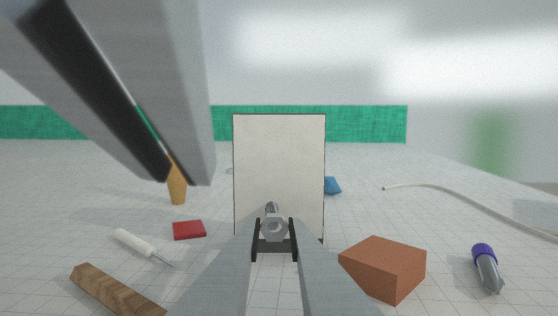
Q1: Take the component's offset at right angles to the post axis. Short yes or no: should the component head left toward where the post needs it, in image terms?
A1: Yes
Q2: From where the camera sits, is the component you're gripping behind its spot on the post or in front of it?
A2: In front
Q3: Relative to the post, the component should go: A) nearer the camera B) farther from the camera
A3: B
